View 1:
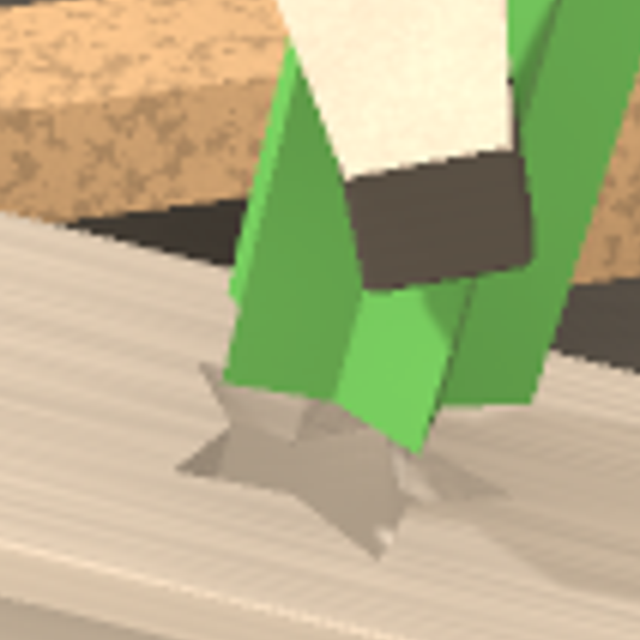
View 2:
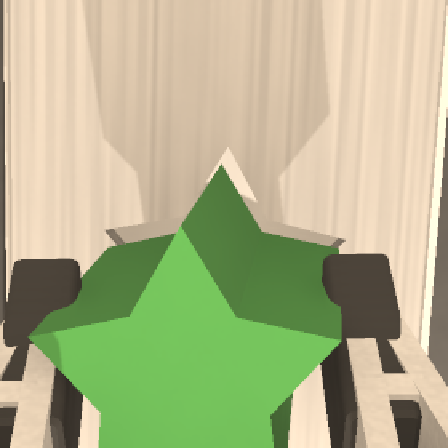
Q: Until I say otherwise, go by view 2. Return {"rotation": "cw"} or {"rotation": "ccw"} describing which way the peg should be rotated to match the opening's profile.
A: {"rotation": "cw"}
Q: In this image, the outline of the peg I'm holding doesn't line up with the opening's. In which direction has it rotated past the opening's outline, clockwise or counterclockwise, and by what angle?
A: Counterclockwise, 3°.
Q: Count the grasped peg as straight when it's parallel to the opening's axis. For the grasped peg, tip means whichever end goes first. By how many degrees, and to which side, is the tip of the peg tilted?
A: 4° to the right
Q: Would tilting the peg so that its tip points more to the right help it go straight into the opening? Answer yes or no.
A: no
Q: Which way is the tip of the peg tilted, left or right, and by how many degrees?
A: Right, 4 degrees
